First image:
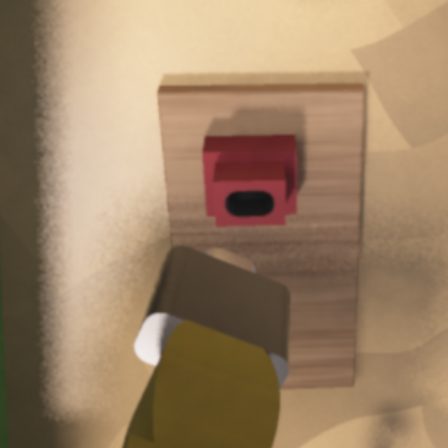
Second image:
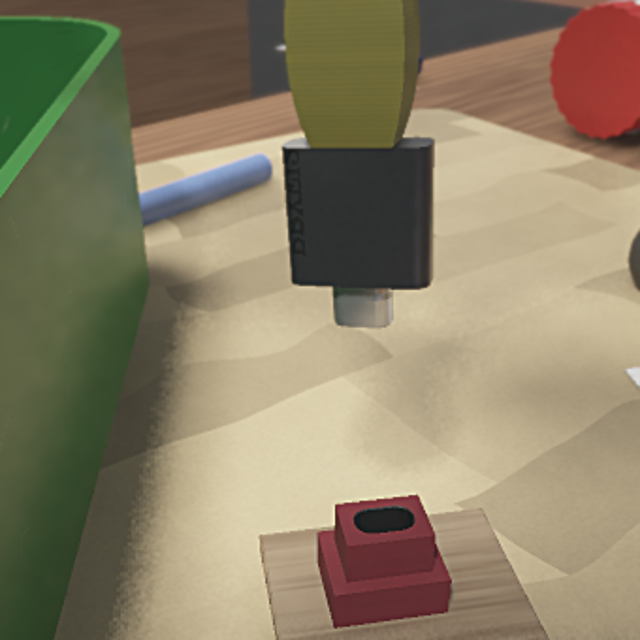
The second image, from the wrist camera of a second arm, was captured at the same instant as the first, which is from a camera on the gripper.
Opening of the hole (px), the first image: (249, 203)
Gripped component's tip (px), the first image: (228, 265)
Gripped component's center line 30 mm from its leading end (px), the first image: (202, 418)
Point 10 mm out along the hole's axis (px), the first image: (248, 238)
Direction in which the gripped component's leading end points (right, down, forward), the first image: [-0.04, -0.35, 0.93]
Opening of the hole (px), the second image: (384, 519)
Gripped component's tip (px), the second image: (363, 321)
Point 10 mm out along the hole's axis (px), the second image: (387, 457)
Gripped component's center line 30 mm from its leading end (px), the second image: (354, 45)
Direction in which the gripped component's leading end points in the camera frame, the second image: [0.04, 0.88, 0.47]
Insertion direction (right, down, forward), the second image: [-0.01, 0.82, 0.57]
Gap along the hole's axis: 25 mm
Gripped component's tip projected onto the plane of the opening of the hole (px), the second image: (358, 491)
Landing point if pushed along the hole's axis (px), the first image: (235, 169)
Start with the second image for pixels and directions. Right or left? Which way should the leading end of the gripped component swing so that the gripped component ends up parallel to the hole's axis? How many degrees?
Left, 3°
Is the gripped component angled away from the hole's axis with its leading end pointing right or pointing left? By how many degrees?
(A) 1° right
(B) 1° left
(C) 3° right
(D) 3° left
C
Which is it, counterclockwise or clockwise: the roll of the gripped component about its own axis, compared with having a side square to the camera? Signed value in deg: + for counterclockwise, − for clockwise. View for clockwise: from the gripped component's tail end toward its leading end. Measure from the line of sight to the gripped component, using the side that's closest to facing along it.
-13
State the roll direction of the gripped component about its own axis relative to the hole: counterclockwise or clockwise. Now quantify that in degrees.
Clockwise, 25°
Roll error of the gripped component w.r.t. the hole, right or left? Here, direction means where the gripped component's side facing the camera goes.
Left
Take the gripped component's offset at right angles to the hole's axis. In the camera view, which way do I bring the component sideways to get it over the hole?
To the right
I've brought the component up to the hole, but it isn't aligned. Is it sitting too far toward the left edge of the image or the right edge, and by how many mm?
The left edge, 4 mm
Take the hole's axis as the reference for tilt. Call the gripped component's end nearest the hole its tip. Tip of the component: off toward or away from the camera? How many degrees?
Toward, 7°
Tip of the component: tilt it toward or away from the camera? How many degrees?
Away, 7°
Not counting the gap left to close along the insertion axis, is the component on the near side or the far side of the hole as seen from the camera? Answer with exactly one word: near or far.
far
